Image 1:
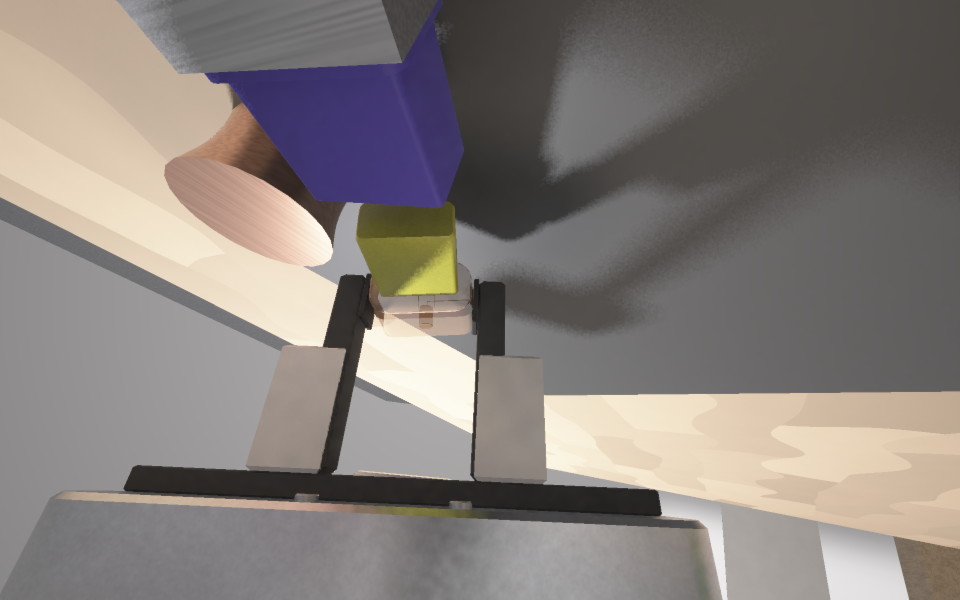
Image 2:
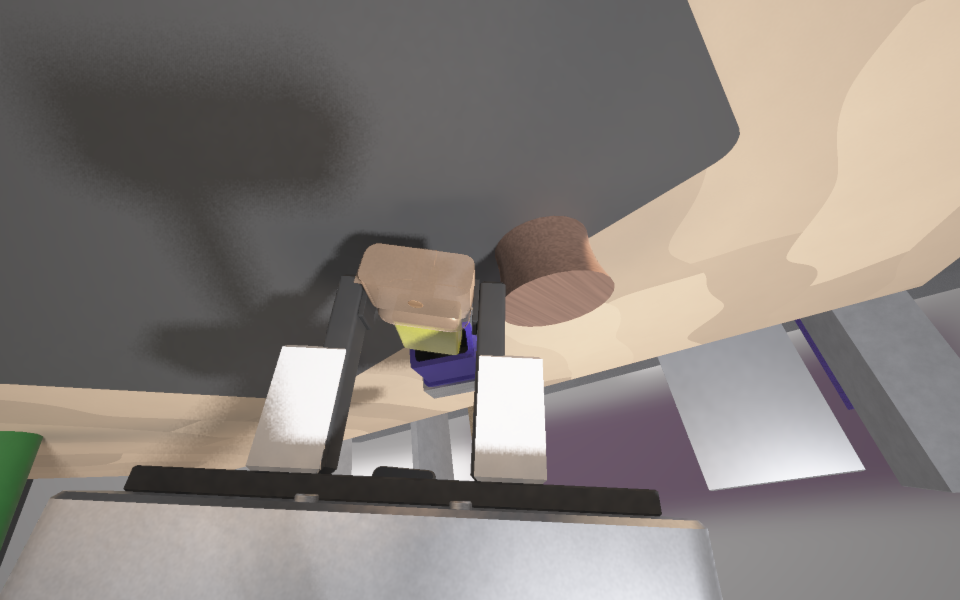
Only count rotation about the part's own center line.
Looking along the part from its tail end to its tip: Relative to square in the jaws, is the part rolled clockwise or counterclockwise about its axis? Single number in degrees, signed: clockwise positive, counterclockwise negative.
+6
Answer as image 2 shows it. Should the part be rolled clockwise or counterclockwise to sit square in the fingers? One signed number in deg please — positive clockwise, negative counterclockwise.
-6
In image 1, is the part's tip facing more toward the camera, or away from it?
toward
